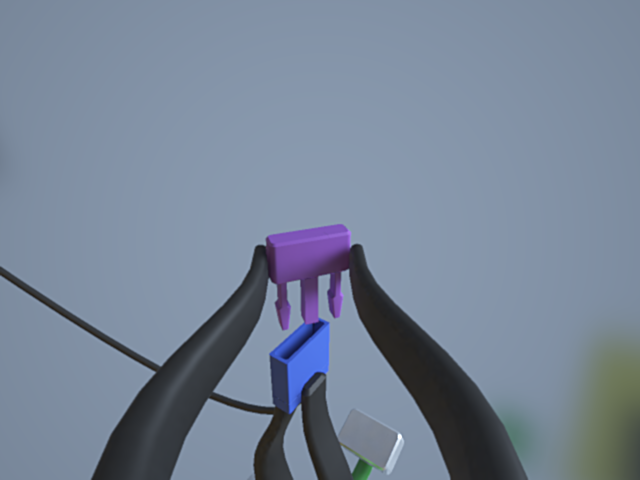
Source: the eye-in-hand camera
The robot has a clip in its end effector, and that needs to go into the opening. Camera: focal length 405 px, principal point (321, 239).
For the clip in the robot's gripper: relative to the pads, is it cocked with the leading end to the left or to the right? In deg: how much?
0 degrees
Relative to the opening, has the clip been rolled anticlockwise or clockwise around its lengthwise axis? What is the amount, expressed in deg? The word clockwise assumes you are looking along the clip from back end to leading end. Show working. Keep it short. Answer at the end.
Across its leading end, its midline runs from (280, 325) to (337, 312)
Matched to the opening, that would run from (290, 336) to (326, 304)
So it's rolled about 35° clockwise
Final answer: 35 degrees clockwise
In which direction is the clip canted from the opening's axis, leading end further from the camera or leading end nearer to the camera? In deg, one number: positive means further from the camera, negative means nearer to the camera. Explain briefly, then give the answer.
If it were straight, the clip would be seen about 51° from end-on
It's seen about 51° from end-on
Its back end leans 51 - 51 = 0°
Final answer: 0
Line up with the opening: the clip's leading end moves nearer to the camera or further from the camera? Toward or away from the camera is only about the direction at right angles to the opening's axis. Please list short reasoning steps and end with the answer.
Leading end at (309, 319), opening at (300, 337)
Gap along the axis ≈ 14.7 mm
Pushed straight in, it lands at (309, 343)
Its miss has a component of 6.5 px nearer to the camera
Scale that way ≈ 1.45 px/mm
Offset = 6.5 / 1.45 = 4.5 mm
Final answer: further
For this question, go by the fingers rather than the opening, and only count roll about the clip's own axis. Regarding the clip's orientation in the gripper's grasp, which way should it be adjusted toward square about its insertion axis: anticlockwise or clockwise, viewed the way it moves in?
Clockwise
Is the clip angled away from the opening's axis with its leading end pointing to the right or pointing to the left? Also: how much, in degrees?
0 degrees
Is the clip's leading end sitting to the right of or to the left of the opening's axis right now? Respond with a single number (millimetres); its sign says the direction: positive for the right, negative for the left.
4.1
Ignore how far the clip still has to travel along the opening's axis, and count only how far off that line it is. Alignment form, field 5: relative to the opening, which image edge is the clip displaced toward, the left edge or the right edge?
Right edge
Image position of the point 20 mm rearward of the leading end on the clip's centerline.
(309, 282)
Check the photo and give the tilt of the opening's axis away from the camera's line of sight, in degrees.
48
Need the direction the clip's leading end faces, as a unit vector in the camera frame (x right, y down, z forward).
[-0.01, 0.88, 0.47]
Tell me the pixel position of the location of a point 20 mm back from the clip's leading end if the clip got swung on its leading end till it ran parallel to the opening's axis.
(309, 282)
